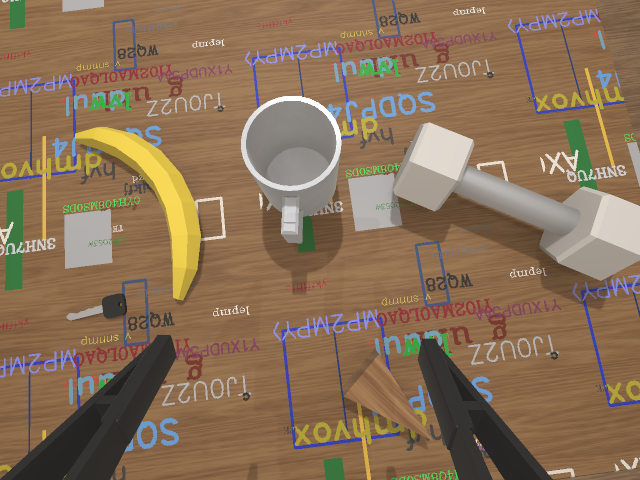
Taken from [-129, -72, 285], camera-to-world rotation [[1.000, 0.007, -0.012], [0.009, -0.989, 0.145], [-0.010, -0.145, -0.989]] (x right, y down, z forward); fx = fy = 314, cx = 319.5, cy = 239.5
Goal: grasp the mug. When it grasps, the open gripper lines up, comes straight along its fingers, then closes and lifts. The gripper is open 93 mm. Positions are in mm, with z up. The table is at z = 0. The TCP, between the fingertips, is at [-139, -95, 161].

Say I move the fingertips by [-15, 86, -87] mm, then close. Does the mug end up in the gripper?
No.
